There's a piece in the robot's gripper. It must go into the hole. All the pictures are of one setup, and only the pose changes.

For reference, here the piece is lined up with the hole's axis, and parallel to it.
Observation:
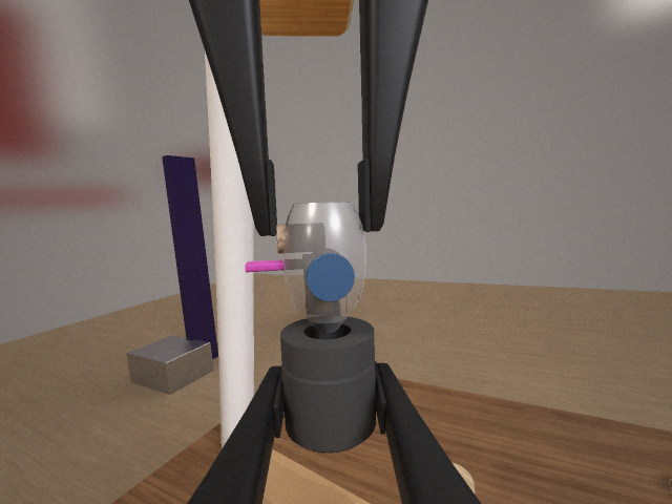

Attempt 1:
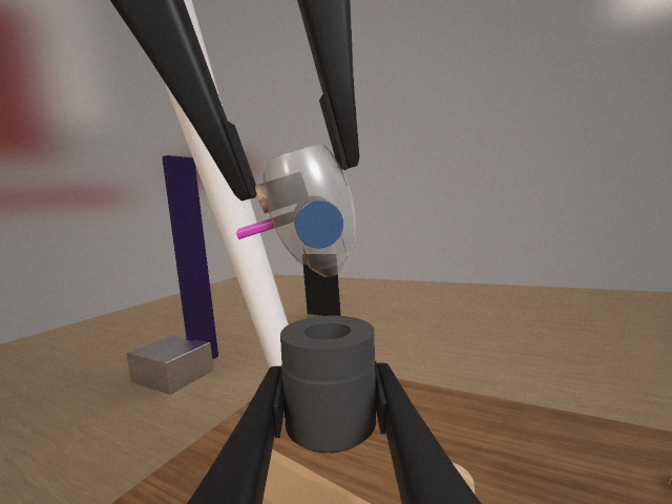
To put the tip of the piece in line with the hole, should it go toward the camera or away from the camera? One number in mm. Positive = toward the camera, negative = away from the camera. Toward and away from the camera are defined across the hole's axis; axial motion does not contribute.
+4.3
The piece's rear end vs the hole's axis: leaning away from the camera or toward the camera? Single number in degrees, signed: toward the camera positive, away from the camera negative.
+10
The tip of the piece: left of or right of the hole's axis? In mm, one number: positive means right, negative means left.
+1.6
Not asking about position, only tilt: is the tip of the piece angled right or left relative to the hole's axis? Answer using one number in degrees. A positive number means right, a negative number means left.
+15
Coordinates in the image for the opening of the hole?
(327, 330)

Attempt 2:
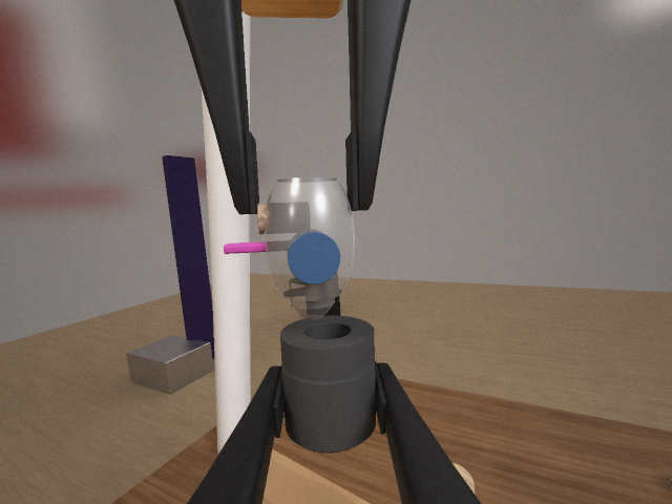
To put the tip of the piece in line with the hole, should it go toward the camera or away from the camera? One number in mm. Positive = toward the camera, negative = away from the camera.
-4.4
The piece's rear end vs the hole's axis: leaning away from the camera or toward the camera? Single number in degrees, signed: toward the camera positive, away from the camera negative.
0
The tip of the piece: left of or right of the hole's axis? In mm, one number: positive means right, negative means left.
-3.1
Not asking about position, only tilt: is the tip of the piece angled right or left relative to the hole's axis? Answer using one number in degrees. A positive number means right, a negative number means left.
0
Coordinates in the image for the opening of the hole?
(327, 330)

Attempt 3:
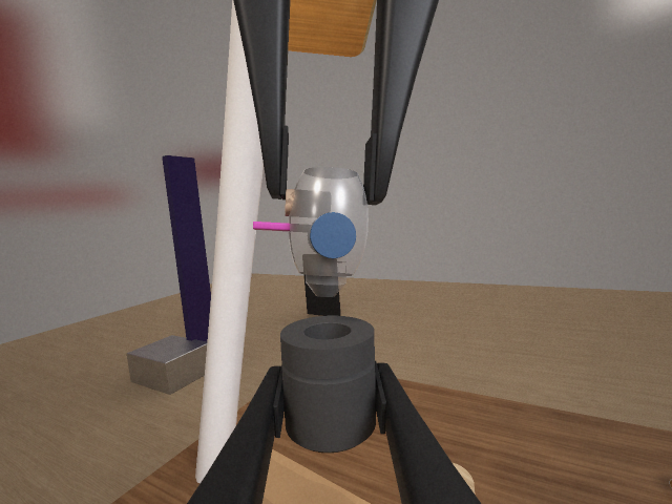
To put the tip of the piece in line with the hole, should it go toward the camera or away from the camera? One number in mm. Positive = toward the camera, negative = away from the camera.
+3.2
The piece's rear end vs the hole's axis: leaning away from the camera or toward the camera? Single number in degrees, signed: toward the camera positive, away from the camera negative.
-6
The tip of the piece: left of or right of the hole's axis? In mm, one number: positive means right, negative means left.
-0.2
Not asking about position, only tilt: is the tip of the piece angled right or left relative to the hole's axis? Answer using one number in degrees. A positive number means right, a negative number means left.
-5
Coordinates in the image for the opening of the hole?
(327, 330)

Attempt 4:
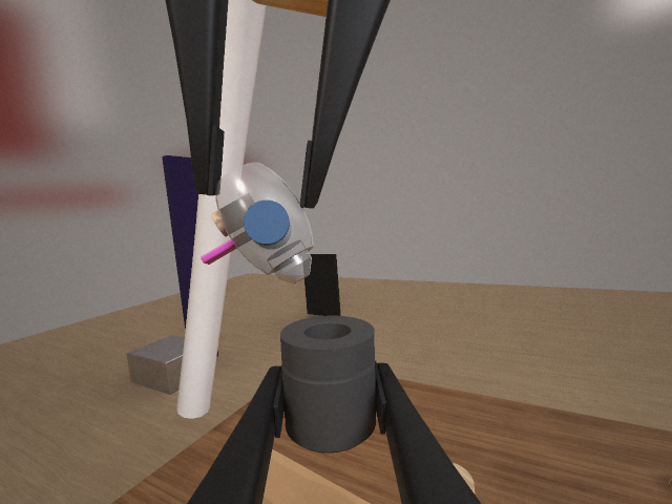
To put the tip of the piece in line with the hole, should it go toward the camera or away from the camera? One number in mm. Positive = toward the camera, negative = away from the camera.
+5.3
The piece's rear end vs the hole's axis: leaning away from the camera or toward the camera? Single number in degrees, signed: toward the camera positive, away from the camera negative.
-13
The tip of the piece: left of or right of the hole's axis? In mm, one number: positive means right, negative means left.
-5.6
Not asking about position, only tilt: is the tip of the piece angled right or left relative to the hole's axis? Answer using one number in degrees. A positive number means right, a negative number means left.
+29
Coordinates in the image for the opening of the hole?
(327, 330)

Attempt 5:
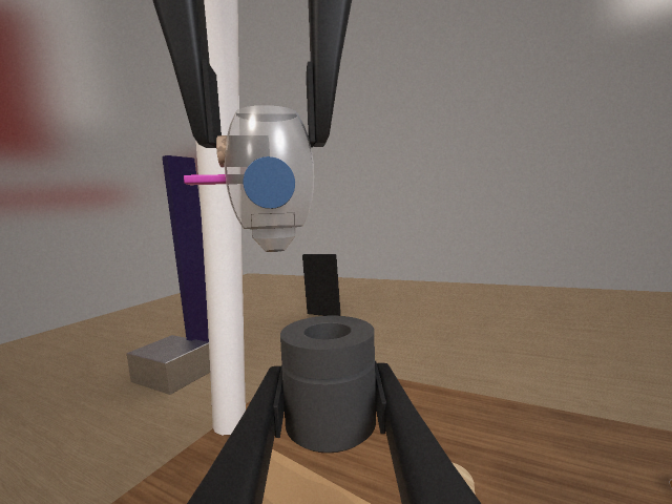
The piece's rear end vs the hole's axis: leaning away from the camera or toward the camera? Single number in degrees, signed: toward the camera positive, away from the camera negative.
0
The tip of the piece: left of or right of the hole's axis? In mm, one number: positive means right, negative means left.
-11.2
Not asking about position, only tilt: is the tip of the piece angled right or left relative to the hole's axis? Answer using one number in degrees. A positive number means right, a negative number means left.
0
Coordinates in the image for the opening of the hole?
(327, 330)

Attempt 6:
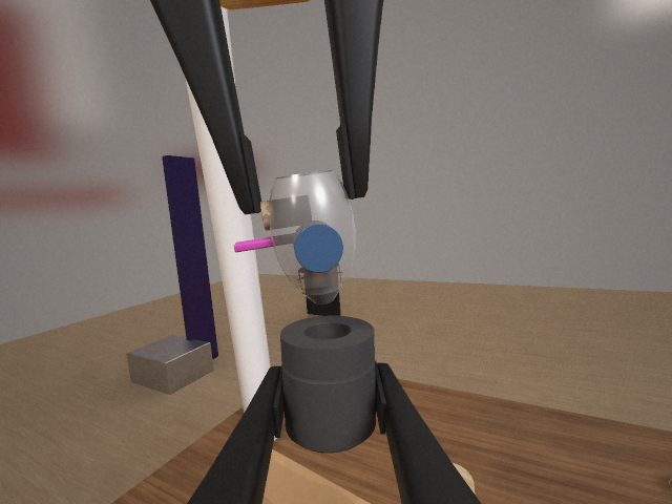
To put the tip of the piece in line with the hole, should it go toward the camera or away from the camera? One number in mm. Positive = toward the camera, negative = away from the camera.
+1.5
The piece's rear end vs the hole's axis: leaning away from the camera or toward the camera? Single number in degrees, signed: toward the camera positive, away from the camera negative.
+3
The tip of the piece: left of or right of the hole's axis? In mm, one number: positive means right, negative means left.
-0.6
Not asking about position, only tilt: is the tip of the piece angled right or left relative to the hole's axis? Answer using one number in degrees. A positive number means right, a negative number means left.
+6
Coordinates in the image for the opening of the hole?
(327, 330)
